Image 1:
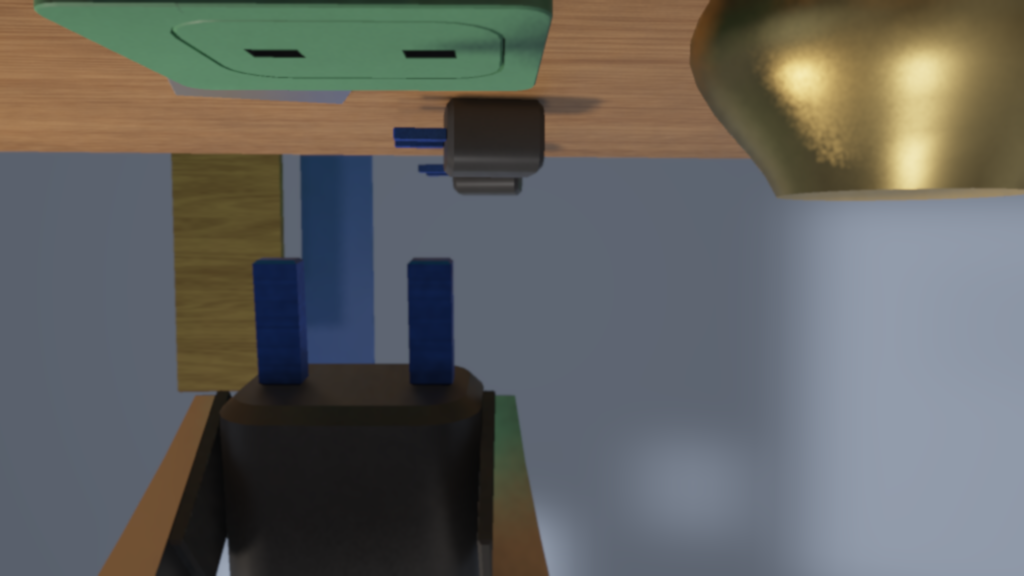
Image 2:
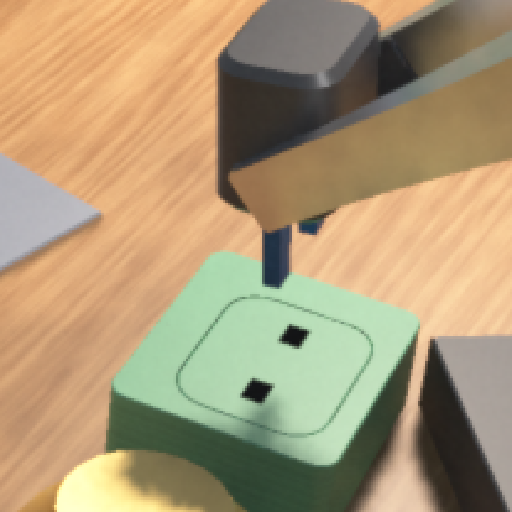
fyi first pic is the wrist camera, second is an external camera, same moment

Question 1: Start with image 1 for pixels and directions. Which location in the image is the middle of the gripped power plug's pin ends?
[354, 258]
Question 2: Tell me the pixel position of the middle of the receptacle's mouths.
[352, 54]
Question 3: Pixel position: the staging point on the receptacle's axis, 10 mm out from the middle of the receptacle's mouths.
[353, 124]
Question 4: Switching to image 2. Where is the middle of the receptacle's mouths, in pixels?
[276, 363]
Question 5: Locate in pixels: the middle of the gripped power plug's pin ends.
[294, 254]
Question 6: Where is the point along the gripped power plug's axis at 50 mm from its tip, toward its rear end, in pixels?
[299, 43]
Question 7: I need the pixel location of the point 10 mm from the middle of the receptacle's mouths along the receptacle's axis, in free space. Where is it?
[281, 326]
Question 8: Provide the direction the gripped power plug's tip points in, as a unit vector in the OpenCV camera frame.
[0.04, 0.88, 0.48]
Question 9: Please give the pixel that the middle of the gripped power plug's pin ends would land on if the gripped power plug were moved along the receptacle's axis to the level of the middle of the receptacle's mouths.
[278, 364]
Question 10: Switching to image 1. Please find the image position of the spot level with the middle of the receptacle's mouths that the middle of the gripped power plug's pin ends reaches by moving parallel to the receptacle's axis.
[351, 53]
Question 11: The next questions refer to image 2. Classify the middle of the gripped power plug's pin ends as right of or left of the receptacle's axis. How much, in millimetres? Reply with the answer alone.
Right, 0.6 mm
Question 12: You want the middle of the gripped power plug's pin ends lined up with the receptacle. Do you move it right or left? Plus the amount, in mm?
Left, 0.6 mm
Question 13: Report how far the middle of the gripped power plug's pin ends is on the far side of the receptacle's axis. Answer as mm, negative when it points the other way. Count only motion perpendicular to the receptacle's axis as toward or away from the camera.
-0.1
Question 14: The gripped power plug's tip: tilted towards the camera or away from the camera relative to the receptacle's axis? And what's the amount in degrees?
Towards, 2°
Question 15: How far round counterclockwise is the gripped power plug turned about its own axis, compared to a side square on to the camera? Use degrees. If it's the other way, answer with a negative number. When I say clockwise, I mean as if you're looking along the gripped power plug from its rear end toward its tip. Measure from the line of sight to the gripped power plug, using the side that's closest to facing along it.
-19
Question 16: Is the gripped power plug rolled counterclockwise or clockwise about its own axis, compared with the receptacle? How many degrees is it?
Counterclockwise, 1°
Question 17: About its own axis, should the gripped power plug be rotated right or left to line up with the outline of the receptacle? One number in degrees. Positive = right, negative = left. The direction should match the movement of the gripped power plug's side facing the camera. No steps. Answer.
-1
